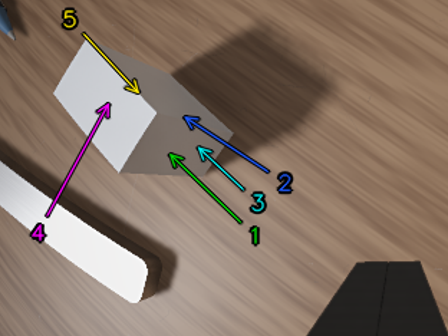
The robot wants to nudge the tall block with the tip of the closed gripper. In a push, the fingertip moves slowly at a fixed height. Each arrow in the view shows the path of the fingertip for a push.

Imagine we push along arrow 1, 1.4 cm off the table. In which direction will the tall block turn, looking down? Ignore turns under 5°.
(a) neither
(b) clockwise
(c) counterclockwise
b
